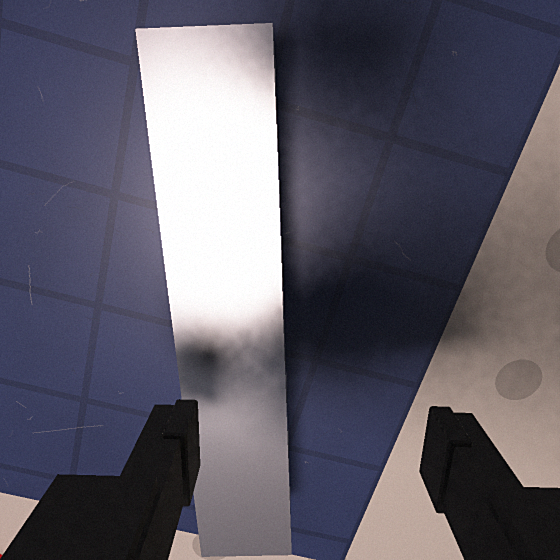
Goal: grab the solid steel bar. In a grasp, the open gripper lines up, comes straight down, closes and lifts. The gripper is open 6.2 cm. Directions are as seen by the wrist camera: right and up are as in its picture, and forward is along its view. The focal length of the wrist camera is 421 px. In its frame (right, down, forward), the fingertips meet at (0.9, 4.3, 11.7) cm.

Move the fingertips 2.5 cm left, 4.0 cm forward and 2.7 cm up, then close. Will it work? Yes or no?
Yes
